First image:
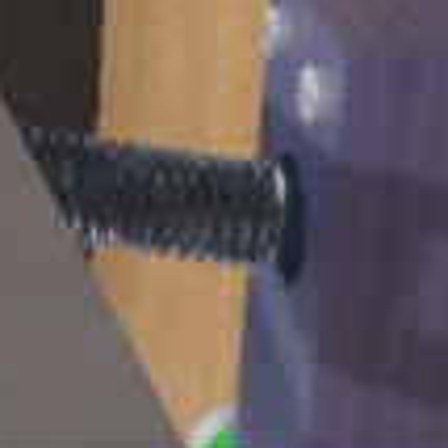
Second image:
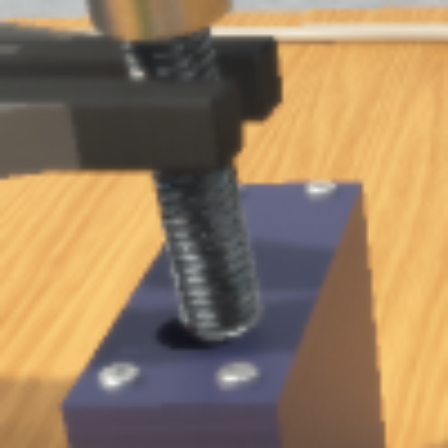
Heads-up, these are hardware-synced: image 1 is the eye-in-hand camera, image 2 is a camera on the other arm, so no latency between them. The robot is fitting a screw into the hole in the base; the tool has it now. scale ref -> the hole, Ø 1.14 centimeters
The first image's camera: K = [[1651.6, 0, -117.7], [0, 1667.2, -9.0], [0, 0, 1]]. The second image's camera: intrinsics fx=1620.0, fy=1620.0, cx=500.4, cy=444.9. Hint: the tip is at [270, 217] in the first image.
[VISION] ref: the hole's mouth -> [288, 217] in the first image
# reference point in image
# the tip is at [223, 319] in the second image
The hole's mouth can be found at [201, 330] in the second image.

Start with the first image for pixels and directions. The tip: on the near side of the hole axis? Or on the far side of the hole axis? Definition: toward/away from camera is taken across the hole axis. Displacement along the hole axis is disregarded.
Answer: far side

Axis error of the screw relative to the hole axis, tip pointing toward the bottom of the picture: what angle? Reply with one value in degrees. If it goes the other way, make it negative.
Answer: 8

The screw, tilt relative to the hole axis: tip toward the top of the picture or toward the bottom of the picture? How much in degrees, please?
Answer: down, 8°

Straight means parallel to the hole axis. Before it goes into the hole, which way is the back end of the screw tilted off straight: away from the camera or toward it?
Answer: The back end is tilted 5° toward the camera.

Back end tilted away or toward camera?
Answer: toward
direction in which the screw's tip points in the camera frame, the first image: [0.99, 0.15, 0.06]
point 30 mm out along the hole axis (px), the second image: [167, 92]
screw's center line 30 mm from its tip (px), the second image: [179, 97]
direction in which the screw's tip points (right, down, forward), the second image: [0.06, 0.79, 0.62]
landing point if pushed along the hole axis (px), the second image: [224, 325]
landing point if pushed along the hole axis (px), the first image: [280, 217]

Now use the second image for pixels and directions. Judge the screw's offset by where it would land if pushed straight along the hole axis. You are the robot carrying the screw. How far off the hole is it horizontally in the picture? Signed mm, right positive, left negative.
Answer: +2.8 mm

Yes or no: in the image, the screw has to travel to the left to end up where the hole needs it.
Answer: Yes
